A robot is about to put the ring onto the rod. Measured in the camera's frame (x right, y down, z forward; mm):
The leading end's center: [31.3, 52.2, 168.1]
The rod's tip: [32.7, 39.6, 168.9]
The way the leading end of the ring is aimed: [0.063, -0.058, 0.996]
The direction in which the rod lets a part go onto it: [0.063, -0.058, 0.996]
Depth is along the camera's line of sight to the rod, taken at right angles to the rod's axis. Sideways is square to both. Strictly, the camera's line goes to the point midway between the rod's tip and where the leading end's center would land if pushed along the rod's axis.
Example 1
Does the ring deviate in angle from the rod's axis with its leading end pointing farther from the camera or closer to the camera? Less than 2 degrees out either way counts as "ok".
ok
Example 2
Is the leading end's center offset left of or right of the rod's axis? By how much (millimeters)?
5.7 mm left
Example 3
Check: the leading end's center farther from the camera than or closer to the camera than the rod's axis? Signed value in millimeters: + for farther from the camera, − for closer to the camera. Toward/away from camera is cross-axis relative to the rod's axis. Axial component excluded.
11.2
